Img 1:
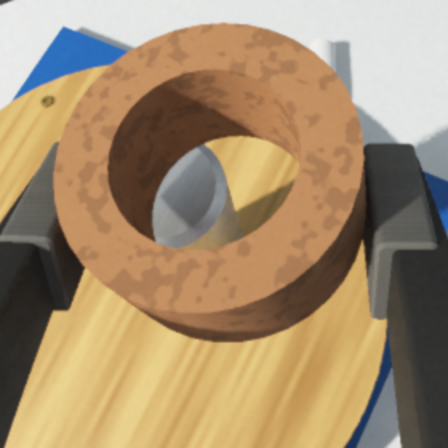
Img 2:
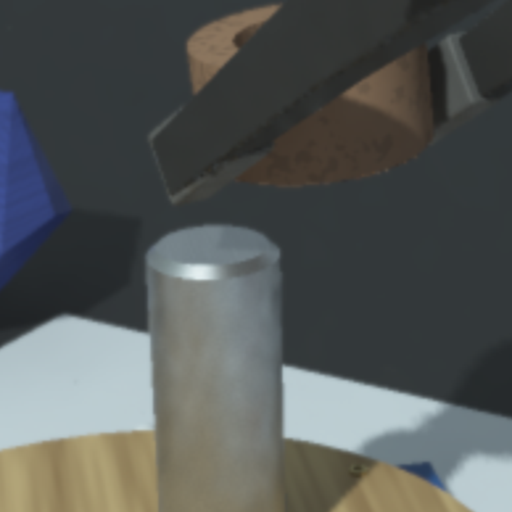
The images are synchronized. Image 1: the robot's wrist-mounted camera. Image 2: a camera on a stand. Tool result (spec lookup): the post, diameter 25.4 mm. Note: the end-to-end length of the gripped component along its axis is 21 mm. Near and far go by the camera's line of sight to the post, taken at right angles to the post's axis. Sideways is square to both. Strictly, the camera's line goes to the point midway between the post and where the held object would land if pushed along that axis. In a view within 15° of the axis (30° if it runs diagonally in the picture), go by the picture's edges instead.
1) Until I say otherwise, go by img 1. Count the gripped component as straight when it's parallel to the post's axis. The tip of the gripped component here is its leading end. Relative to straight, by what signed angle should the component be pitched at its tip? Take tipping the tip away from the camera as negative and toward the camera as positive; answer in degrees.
-3°
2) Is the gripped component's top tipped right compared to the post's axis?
no
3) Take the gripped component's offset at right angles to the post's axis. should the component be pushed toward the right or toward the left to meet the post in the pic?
toward the left
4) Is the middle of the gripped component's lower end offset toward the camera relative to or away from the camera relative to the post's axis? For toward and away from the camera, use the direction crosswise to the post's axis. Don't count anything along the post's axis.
toward
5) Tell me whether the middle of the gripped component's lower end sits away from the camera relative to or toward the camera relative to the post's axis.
toward
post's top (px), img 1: (162, 186)
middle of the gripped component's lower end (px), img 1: (231, 210)
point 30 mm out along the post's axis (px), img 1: (127, 117)
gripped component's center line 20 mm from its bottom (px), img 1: (203, 158)
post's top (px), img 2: (212, 245)
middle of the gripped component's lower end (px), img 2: (318, 142)
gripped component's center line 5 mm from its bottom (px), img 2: (315, 117)
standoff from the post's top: 20.3 mm
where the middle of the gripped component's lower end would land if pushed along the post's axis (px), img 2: (320, 243)
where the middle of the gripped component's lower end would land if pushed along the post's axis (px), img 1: (242, 246)
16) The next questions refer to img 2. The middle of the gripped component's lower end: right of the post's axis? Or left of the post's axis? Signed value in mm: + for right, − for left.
+20.4
